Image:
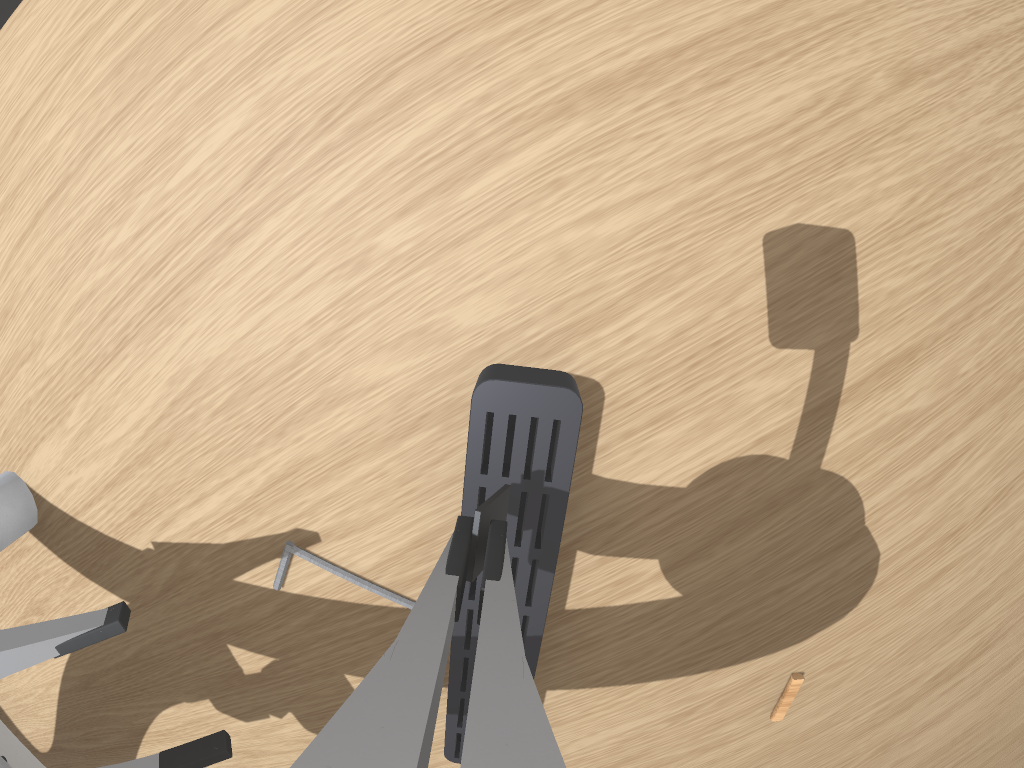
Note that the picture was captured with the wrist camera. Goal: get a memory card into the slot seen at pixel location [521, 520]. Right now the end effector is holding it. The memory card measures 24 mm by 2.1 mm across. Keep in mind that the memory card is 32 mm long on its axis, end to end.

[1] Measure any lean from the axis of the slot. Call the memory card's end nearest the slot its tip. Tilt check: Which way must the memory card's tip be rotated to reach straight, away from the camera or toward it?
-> The tip must be rotated 10° toward the camera.
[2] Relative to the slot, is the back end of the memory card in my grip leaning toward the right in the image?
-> No
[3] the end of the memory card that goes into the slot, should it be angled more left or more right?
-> left
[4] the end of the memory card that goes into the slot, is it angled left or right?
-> right
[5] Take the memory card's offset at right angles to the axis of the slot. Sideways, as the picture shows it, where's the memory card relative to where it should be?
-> Too far left
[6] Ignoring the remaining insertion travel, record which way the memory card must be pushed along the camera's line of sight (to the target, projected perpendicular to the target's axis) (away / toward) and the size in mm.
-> Away, 9 mm
